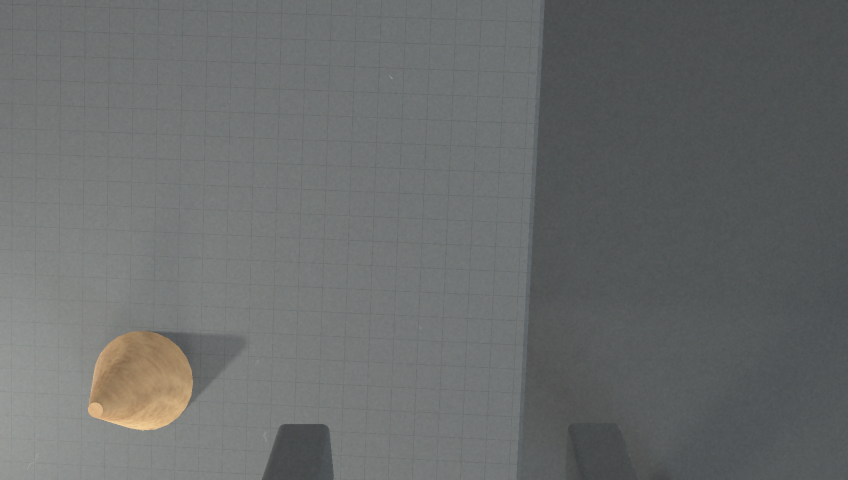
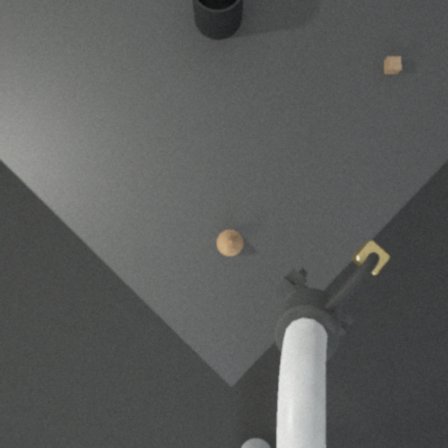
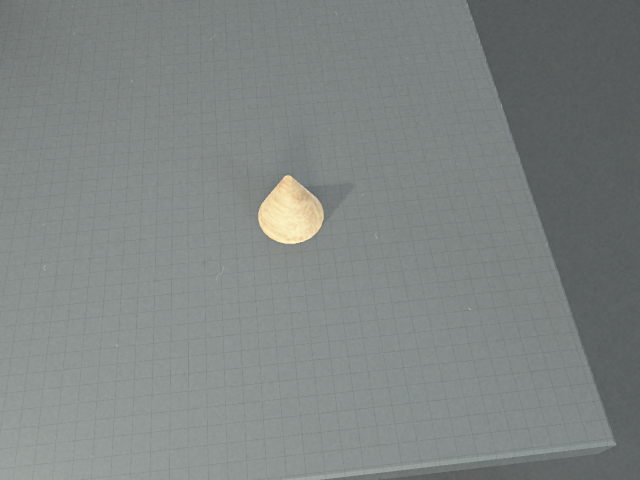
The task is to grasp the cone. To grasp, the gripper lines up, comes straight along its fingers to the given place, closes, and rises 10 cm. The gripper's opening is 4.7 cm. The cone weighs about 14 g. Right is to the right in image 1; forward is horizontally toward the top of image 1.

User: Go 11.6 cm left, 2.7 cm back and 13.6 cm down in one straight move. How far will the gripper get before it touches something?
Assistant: About 15.3 cm

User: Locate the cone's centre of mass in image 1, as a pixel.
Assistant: (130, 388)
